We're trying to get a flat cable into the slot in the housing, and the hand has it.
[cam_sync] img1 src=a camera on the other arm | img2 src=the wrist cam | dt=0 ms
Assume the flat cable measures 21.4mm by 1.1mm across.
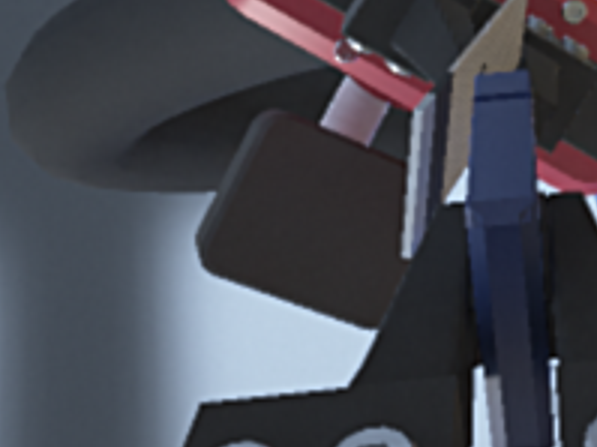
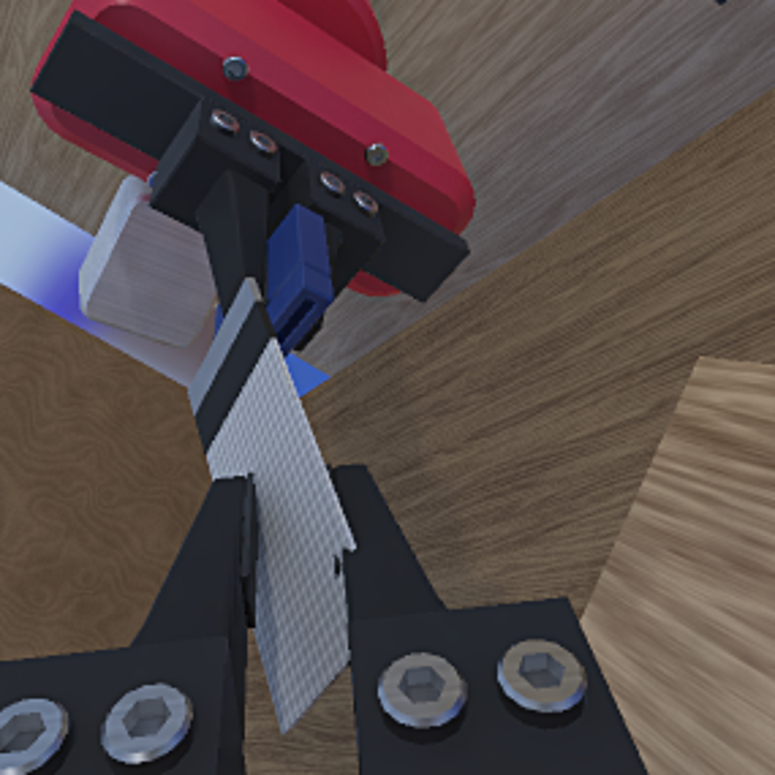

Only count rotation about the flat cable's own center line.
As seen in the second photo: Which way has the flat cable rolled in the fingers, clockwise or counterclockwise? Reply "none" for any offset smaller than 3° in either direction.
Clockwise

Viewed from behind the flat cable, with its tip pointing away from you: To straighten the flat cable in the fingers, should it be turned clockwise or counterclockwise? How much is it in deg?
Counterclockwise, 29°
